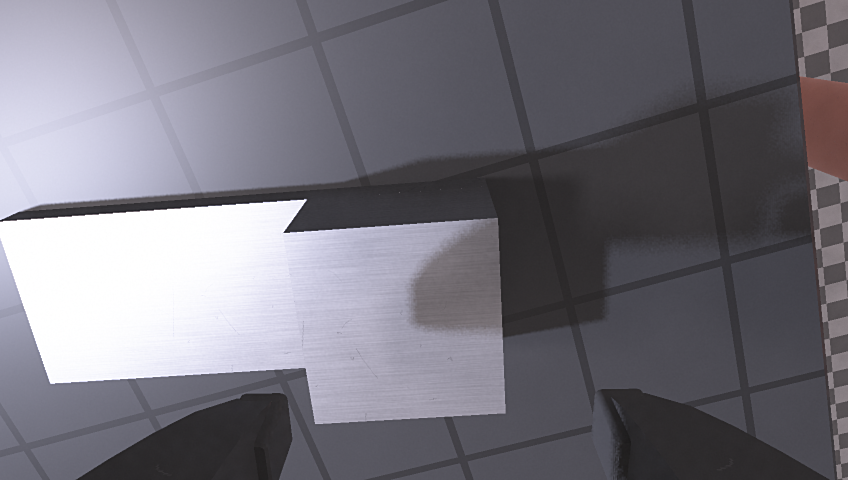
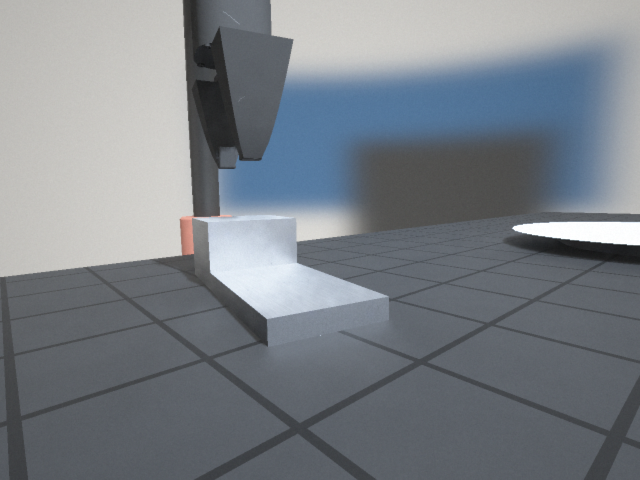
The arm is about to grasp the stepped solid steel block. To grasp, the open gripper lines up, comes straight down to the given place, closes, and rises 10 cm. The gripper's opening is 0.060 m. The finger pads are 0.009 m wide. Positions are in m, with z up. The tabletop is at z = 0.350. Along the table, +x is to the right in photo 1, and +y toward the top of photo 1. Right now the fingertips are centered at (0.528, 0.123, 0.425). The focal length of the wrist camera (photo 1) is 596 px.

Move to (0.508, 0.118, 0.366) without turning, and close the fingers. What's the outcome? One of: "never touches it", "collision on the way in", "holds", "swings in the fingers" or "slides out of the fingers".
collision on the way in
